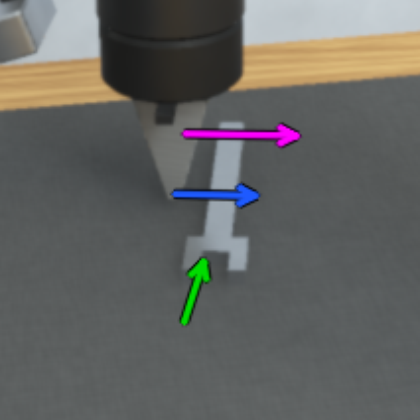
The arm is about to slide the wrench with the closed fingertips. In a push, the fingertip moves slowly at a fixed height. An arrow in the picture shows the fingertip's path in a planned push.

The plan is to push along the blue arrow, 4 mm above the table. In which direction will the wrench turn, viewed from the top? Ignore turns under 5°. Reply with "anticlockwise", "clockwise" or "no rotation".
clockwise
